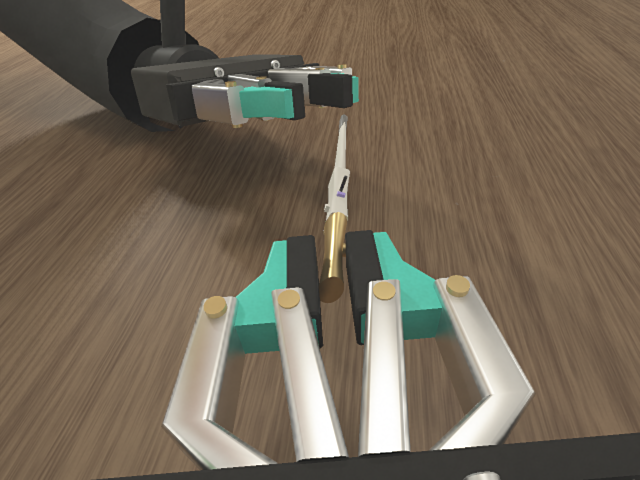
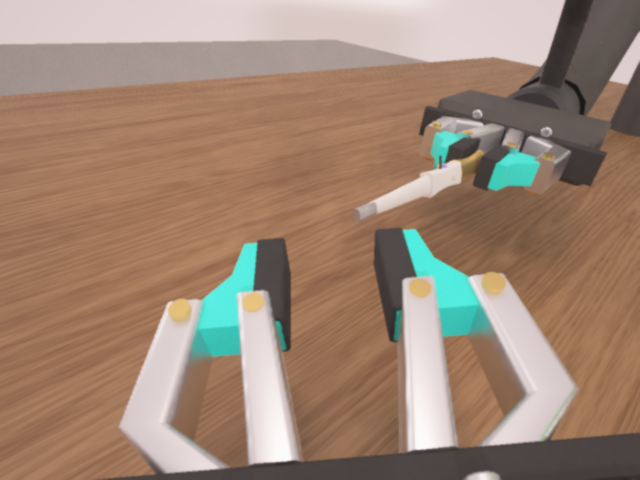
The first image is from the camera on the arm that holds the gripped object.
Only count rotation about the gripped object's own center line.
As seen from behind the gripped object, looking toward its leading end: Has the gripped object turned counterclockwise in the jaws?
no

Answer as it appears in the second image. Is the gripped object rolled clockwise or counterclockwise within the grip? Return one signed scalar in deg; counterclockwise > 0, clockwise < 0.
18

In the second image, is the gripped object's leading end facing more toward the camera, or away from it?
toward

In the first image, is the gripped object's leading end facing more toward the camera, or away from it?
away
